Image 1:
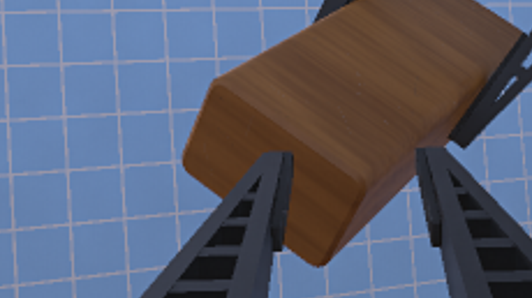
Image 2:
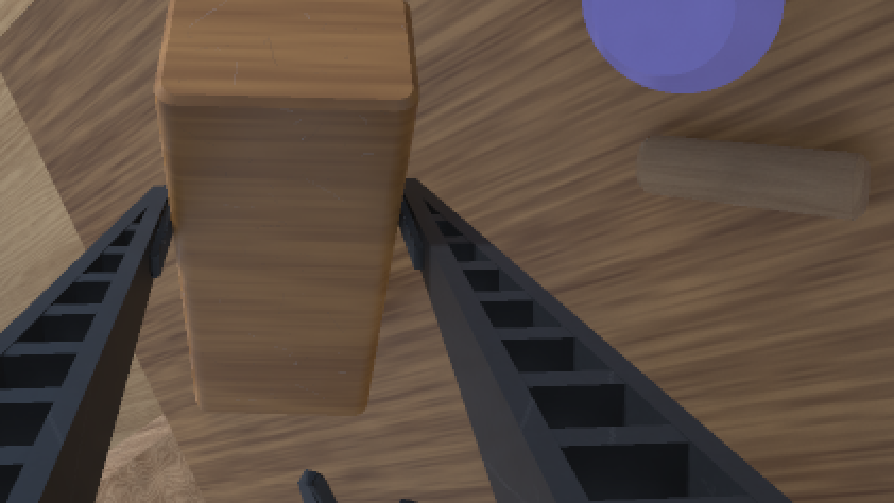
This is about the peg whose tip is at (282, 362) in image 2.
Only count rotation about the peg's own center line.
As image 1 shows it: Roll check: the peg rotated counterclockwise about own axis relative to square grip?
Yes

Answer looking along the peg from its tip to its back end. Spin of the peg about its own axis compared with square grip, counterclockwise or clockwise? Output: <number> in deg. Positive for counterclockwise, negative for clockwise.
3

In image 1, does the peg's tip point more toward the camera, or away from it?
Toward

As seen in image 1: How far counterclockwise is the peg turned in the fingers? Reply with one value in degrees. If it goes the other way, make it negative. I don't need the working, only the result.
3
